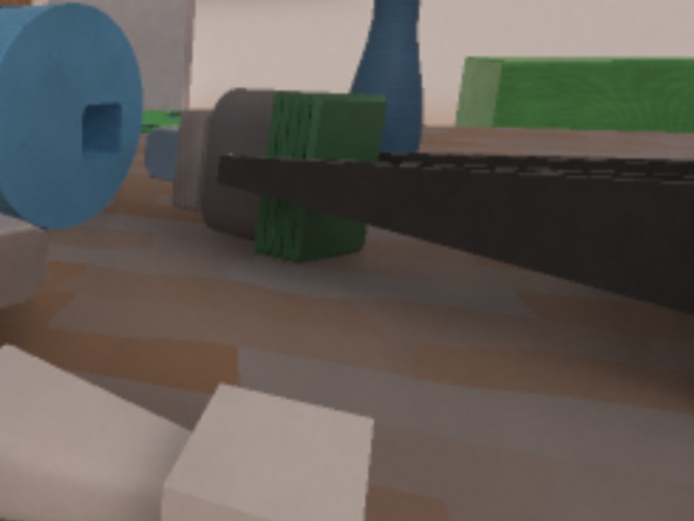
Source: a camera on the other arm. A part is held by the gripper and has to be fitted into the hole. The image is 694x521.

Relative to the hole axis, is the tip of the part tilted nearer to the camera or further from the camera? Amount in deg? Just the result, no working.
further, 7 degrees
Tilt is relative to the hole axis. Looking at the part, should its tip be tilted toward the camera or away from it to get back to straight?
toward
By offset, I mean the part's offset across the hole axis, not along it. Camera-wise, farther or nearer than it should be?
Farther
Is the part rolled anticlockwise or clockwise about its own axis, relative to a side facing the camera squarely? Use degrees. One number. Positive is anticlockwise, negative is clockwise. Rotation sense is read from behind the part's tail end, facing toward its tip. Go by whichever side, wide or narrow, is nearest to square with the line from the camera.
+8
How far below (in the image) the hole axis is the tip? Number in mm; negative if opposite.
+3.8
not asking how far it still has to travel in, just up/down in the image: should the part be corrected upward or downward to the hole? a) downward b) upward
b
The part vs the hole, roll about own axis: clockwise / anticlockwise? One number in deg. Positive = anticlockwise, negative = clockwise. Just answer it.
-4
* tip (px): (156, 149)
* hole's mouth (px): (102, 133)
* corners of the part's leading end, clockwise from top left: (146, 134), (168, 133), (165, 164), (143, 165)
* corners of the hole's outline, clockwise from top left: (83, 105), (122, 101), (119, 158), (81, 165)
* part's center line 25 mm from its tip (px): (205, 157)
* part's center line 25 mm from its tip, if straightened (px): (211, 156)
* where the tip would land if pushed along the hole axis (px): (134, 146)
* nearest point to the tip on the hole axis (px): (123, 135)
